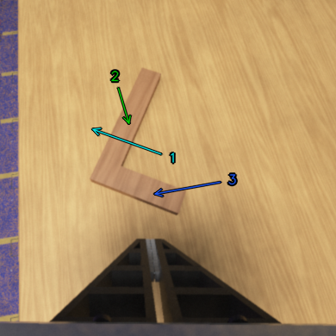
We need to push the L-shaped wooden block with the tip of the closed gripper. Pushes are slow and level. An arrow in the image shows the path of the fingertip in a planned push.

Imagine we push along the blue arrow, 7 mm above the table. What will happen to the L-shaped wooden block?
It slides, and turns clockwise by about 20° (seen from above).

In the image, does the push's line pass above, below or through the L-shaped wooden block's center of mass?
Below it

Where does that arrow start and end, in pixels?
From (220, 182) to (155, 193)
